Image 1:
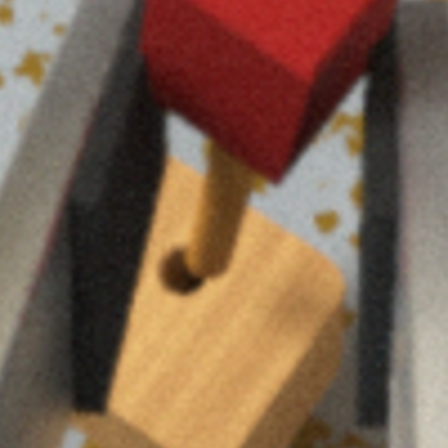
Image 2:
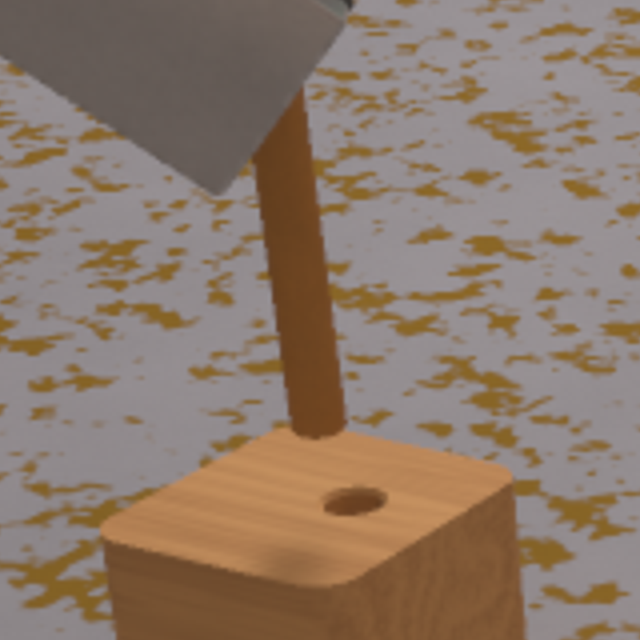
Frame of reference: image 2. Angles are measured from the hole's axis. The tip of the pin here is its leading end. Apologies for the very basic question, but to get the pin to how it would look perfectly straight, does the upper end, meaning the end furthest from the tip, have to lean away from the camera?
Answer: Yes
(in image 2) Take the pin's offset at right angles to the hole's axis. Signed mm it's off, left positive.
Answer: 2.1 mm
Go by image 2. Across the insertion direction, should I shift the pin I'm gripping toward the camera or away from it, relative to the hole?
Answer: I should shift it away from the camera.
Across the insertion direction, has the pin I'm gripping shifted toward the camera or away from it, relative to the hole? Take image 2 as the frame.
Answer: It has shifted toward the camera.
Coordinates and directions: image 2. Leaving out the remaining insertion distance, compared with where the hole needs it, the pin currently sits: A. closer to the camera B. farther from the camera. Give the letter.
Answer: A
